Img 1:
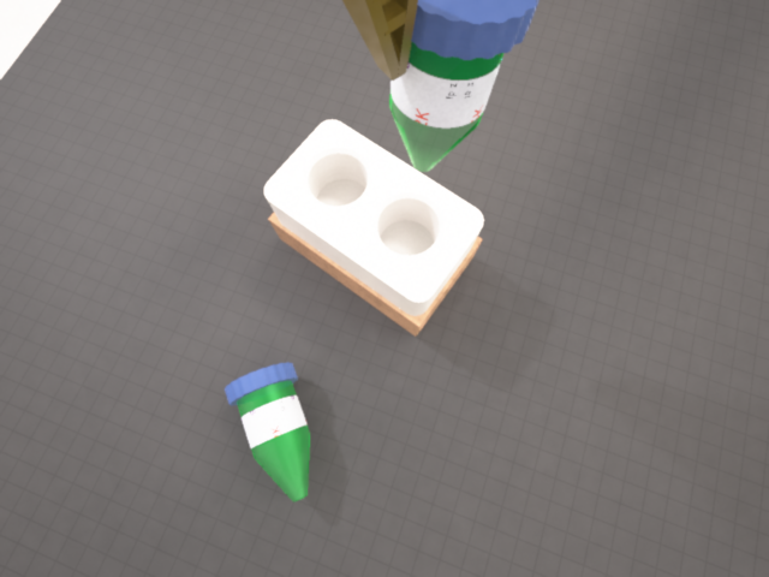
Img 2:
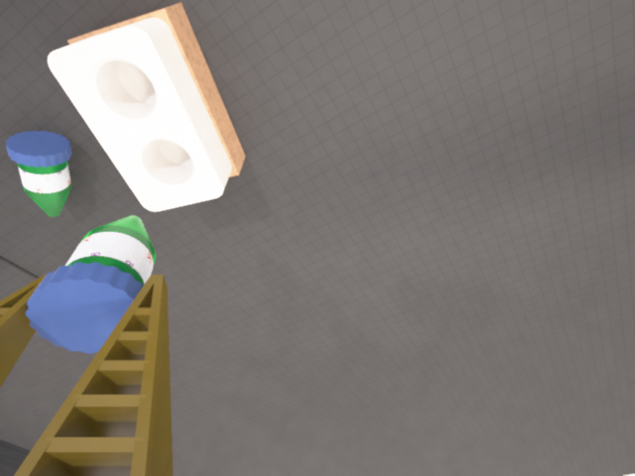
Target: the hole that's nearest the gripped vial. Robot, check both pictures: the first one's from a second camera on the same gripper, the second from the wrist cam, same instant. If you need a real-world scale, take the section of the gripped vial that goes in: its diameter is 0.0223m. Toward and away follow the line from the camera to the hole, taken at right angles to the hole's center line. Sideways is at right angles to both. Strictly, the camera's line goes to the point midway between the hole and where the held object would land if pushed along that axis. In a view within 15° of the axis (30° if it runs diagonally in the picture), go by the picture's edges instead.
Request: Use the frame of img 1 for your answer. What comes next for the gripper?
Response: Swing the gripped vial's tail end 3.7 degrees left and 10.3 degrees towards the camera, pivoting on its tip. Move the gripped vial 2.2 mm left and 0.6 mm away from the camera. Then guide it straight in.
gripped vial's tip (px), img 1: (422, 164)
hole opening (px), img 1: (408, 224)
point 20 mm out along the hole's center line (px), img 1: (411, 198)
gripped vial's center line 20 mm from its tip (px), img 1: (435, 106)
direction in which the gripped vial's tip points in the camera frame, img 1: [-0.08, 0.45, 0.89]
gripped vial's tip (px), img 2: (133, 222)
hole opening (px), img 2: (166, 164)
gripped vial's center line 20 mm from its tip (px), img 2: (119, 253)
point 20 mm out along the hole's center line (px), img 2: (150, 187)
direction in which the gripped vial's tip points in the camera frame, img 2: [-0.17, -0.55, 0.82]
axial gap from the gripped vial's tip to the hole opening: 42.0 mm
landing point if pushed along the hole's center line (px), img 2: (170, 168)
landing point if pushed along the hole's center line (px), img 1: (414, 226)
